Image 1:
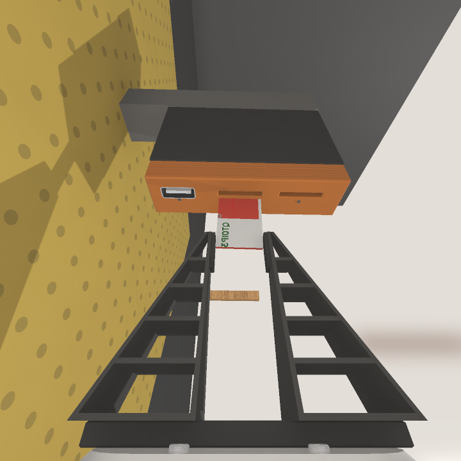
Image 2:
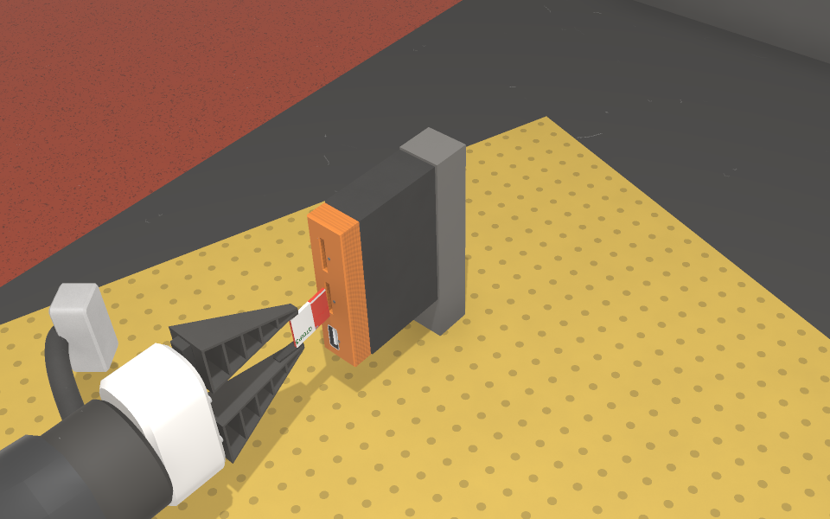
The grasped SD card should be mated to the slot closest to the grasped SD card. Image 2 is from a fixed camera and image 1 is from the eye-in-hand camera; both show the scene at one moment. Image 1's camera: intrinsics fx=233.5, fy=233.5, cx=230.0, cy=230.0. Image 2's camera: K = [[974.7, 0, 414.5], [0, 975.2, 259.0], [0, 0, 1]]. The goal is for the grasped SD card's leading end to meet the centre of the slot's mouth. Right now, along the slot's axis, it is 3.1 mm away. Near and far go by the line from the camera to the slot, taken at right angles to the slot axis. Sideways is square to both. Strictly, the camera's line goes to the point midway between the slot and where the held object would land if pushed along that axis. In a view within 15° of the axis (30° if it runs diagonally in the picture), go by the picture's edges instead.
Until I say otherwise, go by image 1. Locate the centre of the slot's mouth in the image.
(239, 194)
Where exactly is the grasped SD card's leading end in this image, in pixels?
(239, 199)
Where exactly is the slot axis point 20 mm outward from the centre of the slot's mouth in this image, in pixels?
(240, 220)
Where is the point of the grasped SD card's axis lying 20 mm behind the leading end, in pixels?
(239, 228)
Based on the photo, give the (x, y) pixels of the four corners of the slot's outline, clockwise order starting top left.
(218, 191), (261, 192), (261, 196), (218, 195)
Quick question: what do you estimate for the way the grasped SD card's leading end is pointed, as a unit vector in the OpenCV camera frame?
[0.03, -0.84, 0.54]
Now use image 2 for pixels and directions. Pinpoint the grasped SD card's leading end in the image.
(326, 301)
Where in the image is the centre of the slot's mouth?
(328, 297)
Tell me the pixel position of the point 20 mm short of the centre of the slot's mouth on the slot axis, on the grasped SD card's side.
(305, 315)
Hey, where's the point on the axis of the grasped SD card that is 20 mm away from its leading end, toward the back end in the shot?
(305, 321)
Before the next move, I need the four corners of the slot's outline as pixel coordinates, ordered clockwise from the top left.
(324, 282), (328, 284), (332, 313), (328, 311)
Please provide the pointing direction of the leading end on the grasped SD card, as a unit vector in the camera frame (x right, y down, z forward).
[0.58, -0.58, 0.57]
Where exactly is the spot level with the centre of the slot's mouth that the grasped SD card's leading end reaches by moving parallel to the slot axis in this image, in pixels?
(330, 298)
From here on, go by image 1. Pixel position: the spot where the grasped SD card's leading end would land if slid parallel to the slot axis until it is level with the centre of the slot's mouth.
(239, 195)
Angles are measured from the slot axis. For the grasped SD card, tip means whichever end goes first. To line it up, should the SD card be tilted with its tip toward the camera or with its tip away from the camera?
Tilt it 5.2° with its tip away from the camera.
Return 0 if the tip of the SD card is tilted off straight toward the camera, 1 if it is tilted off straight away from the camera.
0
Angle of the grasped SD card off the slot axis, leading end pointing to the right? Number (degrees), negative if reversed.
2.2
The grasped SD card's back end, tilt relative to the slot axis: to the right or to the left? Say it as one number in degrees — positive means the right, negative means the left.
-2.2
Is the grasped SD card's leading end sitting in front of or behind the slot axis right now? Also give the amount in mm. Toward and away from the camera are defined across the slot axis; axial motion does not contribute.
1 mm behind
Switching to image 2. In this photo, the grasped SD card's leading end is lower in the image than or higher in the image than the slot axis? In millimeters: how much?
1 mm lower
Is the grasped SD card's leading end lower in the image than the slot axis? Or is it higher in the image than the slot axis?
Lower
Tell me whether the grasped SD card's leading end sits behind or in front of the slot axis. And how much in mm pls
1 mm in front
